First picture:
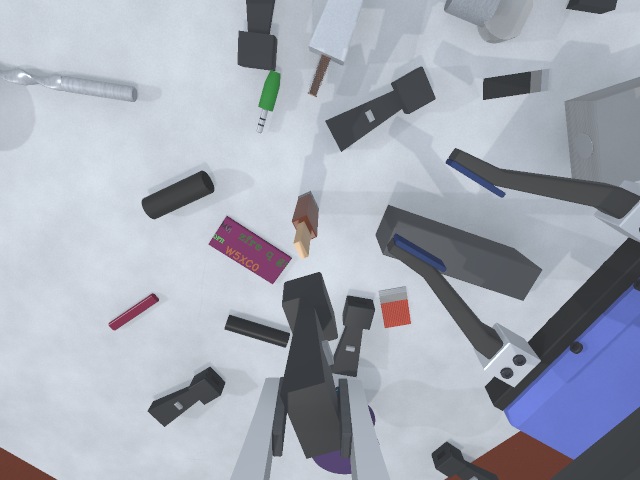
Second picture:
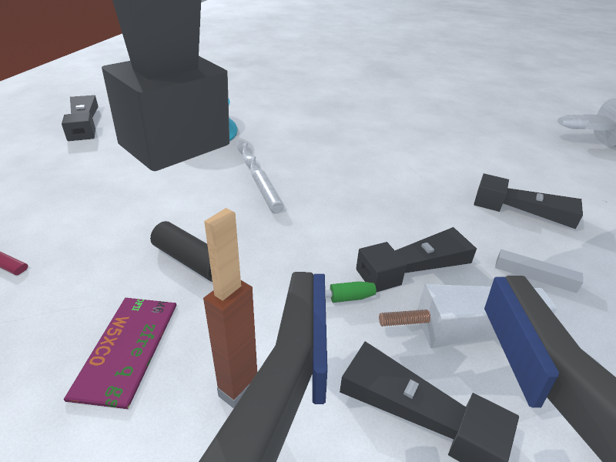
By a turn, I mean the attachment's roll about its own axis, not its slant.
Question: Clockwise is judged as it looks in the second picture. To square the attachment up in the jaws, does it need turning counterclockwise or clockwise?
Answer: clockwise
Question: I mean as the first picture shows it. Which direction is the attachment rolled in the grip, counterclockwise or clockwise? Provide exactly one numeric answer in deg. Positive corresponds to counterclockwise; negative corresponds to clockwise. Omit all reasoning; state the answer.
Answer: 18
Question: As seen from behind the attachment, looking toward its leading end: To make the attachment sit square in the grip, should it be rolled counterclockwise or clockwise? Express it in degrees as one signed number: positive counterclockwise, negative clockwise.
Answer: -18
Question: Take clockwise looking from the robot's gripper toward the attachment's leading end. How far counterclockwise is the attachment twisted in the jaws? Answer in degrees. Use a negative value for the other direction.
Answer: 18
